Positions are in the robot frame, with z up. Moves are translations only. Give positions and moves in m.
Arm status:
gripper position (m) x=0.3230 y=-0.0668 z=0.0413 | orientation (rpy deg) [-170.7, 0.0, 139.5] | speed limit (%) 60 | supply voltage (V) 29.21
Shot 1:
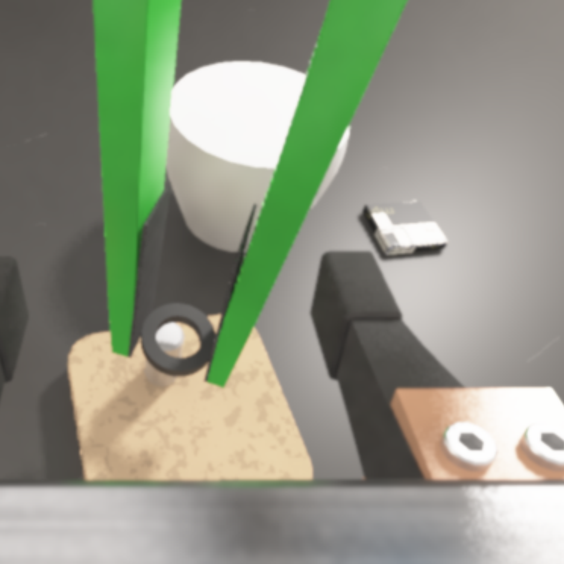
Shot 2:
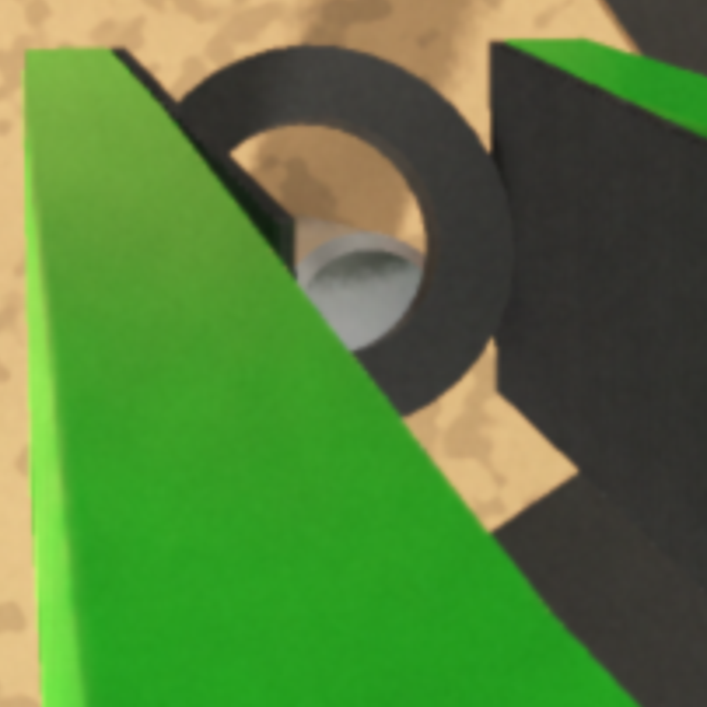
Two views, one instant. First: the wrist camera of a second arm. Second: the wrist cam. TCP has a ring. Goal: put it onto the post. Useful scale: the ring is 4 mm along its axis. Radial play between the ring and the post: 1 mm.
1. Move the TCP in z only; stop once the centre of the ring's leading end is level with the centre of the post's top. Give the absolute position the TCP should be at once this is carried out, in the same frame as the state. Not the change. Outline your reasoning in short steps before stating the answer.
Now at x=0.3230 y=-0.0668 z=0.0413
Move by x=0.0000 y=0.0000 z=-0.0053
x: 0.3230 + 0.0000 = 0.3230
y: -0.0668 + 0.0000 = -0.0668
z: 0.0413 - 0.0053 = 0.0360
So: x=0.3230 y=-0.0668 z=0.0360

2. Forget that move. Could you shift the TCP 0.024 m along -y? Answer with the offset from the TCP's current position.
x=0.0000 y=-0.0240 z=0.0000
